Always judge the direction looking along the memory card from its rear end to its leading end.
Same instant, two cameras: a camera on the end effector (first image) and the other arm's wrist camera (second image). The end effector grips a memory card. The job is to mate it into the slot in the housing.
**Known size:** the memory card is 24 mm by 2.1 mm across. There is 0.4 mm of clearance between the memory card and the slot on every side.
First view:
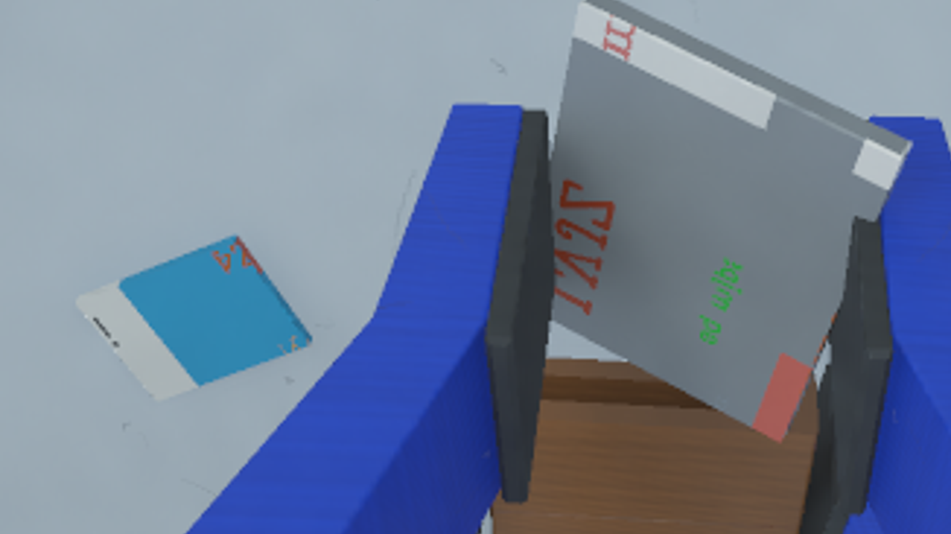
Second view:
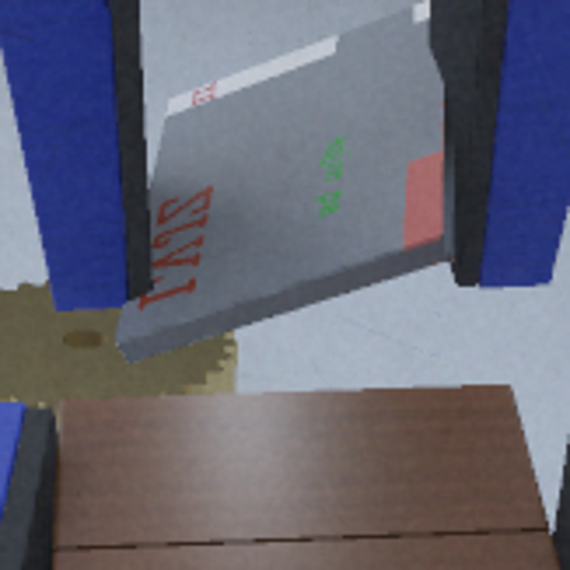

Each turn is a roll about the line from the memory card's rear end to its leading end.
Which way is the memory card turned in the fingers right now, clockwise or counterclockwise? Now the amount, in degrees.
clockwise, 25°

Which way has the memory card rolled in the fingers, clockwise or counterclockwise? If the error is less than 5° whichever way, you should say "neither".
clockwise
